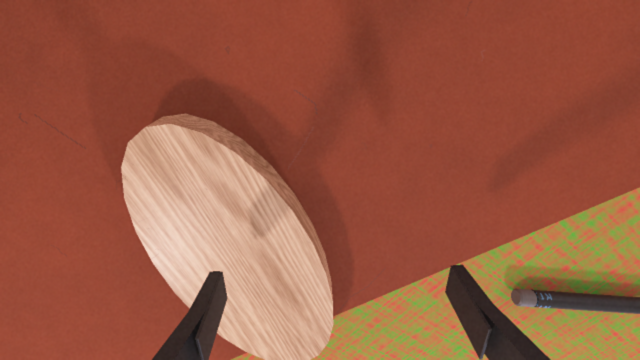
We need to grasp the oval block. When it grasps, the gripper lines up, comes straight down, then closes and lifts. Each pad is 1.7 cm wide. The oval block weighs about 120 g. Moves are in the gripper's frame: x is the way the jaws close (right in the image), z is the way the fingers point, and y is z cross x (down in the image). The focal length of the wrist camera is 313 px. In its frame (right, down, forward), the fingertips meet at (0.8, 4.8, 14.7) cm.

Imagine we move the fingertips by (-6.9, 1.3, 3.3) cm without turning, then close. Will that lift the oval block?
No.

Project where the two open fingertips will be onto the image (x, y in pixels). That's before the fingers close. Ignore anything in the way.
(121, 262) and (303, 257)

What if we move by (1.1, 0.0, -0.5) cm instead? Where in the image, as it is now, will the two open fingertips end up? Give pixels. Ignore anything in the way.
(246, 293) and (475, 286)
